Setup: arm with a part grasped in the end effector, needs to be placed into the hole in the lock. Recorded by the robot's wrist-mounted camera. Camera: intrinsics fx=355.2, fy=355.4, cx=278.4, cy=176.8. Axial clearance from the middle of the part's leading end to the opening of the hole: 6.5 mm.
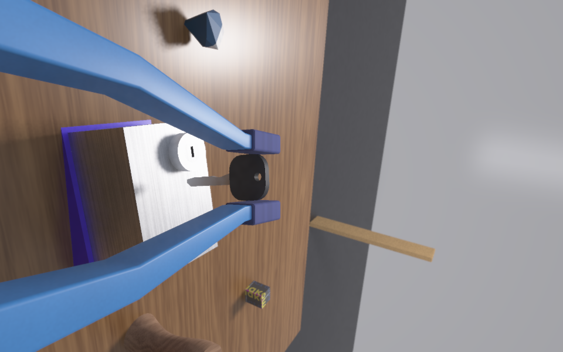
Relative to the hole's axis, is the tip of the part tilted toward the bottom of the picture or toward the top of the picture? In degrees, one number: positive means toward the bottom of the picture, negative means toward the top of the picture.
+3
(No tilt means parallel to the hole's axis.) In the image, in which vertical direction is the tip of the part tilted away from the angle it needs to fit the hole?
Down
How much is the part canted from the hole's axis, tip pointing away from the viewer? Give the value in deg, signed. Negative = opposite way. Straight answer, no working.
+4
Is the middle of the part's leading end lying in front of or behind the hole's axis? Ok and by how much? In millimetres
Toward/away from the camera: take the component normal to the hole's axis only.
10 mm in front
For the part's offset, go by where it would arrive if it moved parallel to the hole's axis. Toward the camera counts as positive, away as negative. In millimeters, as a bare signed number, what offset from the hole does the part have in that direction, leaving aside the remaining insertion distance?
10
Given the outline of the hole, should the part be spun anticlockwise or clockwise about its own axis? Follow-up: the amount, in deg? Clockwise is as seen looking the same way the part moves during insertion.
Can't tell exactly from this view: probably between 0° and 30° anticlockwise. I'd look again from closer, or from another side.
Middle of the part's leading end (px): (188, 181)
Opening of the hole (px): (192, 151)
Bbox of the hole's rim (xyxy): [190, 145, 194, 157]
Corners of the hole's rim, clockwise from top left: (190, 146), (192, 145), (194, 157), (191, 157)
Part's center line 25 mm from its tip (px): (222, 179)
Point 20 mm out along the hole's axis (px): (219, 150)
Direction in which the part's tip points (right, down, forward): [-0.83, 0.05, 0.56]
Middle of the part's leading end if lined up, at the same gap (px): (200, 151)
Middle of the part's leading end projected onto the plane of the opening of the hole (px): (179, 180)
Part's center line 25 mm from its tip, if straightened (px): (224, 181)
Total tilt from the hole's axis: 5°
